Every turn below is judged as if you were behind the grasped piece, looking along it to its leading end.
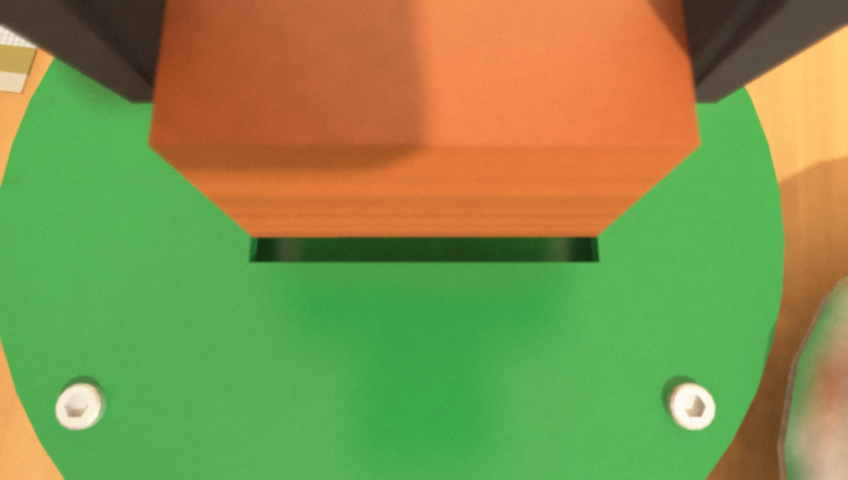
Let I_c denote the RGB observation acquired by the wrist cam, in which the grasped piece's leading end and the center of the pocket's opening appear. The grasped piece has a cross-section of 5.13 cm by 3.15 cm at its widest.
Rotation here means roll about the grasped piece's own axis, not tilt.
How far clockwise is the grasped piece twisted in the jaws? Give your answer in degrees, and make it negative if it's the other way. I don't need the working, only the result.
0
